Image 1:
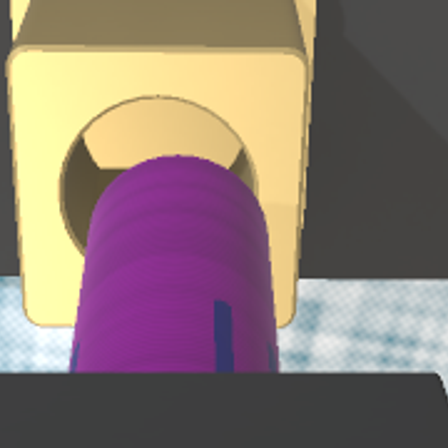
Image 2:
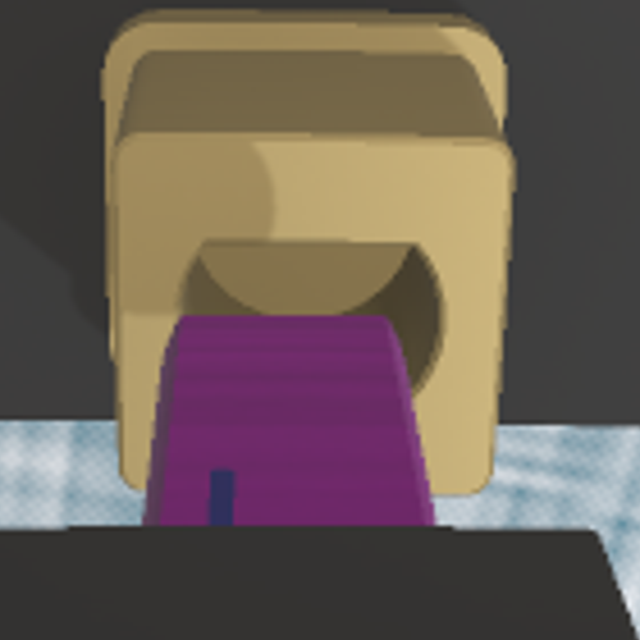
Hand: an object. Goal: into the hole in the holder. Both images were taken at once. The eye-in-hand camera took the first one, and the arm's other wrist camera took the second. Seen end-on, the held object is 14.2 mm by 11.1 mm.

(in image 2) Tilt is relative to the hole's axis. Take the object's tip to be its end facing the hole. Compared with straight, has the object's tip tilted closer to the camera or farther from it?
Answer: Farther from the camera.
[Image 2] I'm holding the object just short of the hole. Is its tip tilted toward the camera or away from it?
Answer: Away from the camera.
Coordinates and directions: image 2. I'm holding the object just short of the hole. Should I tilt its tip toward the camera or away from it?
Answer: Toward the camera.
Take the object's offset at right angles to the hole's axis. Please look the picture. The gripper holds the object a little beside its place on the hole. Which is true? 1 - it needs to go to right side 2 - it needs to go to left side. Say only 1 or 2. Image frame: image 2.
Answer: 1
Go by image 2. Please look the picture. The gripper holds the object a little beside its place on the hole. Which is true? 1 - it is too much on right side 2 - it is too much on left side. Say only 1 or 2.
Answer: 2
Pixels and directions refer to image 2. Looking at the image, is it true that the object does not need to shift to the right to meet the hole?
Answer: No
